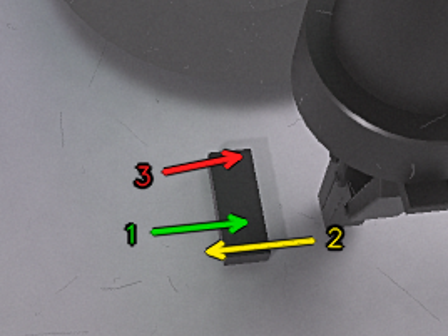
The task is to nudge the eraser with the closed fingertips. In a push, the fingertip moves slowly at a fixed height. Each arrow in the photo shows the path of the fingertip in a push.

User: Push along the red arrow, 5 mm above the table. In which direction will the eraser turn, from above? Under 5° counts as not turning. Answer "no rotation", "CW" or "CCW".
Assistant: CW
